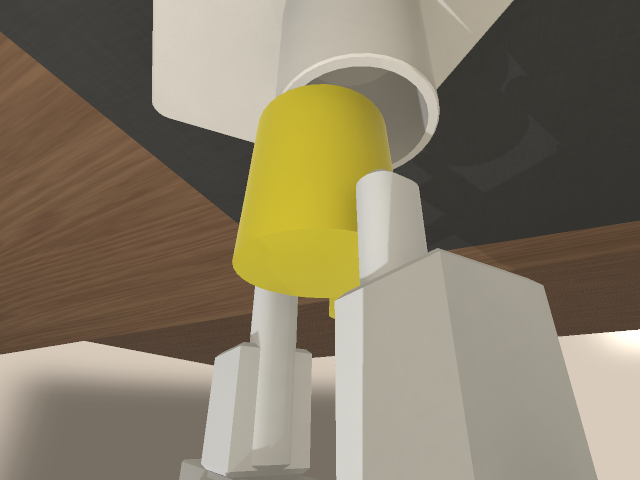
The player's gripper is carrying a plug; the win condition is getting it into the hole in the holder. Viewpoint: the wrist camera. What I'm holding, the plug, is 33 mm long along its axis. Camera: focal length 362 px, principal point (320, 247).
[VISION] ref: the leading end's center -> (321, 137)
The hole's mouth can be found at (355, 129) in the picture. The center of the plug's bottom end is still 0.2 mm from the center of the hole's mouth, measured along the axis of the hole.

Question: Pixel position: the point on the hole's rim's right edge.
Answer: (426, 126)
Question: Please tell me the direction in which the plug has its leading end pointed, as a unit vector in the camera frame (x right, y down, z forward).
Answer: [0.01, -0.90, 0.44]
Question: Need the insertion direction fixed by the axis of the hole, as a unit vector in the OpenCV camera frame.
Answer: [0.01, -0.90, 0.44]
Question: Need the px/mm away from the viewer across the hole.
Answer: 3.3
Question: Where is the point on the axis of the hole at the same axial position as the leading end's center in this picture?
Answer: (355, 129)
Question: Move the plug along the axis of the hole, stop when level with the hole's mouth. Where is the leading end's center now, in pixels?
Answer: (321, 137)
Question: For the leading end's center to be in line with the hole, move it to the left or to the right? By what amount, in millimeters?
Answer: right, 7.6 mm
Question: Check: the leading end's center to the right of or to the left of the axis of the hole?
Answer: left
